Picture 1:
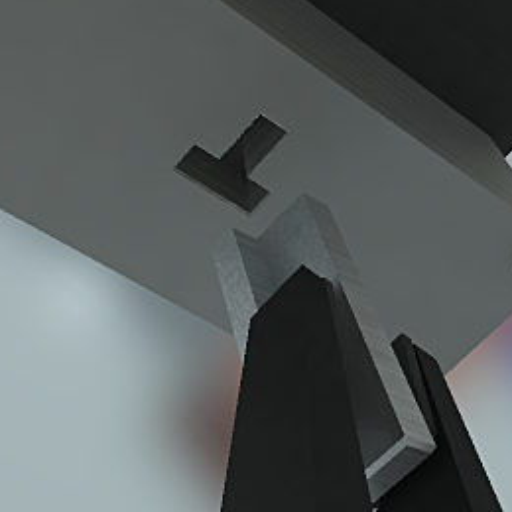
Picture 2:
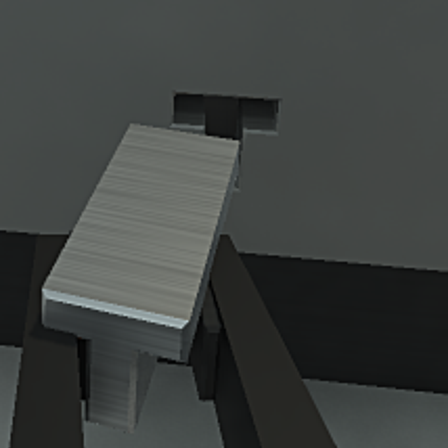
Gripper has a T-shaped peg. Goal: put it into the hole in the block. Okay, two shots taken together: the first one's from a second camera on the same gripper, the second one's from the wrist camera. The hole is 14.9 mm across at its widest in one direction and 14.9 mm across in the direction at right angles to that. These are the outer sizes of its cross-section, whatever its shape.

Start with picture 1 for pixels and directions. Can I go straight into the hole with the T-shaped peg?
No. Swing the T-shaped peg's back end 6° to the left and 9° nearer to the camera, pivoting on its tip. Shift the T-shaped peg 3.2 mm to the left and 5.1 mm nearer to the camera. Then slide it straight in.
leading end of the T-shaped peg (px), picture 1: (280, 230)
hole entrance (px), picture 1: (243, 158)
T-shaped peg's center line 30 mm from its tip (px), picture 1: (348, 412)
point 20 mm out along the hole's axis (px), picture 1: (258, 240)
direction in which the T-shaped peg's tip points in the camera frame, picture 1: [-0.23, -0.53, 0.82]
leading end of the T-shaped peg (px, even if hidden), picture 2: (182, 178)
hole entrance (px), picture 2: (223, 143)
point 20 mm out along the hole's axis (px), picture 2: (229, 220)
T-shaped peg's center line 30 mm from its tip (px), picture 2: (131, 314)
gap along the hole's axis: 12.3 mm
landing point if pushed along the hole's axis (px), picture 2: (182, 135)
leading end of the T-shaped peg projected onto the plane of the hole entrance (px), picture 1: (269, 181)
